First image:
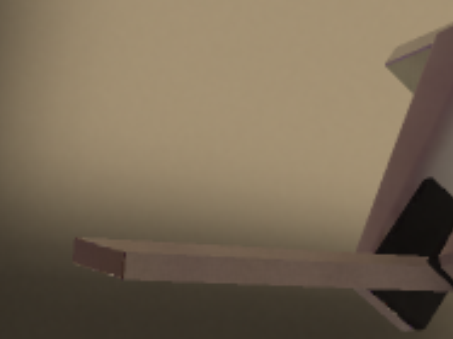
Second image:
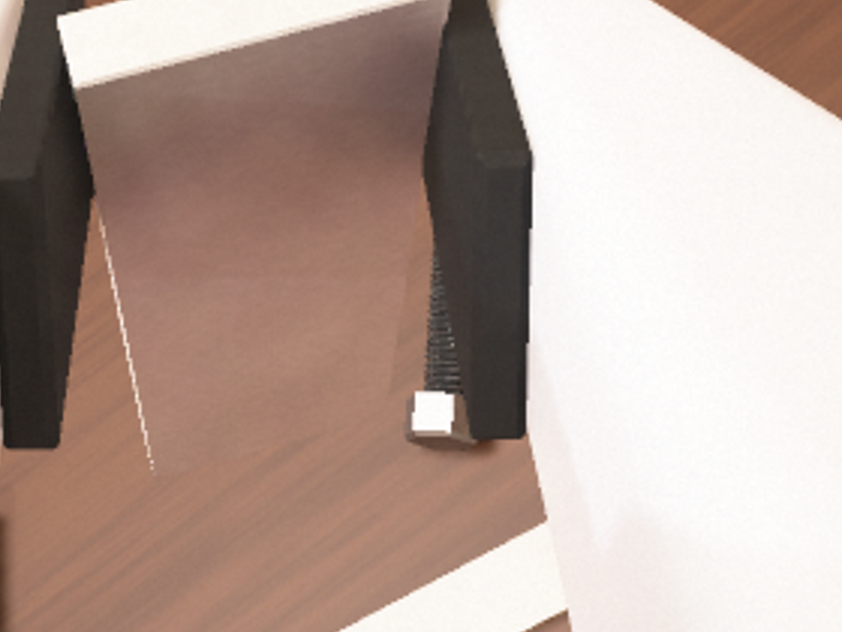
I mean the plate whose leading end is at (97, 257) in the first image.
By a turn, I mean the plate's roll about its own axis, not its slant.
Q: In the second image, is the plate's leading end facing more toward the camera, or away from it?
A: away

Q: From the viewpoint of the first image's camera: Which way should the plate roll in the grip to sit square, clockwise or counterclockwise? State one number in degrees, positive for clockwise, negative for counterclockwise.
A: -15
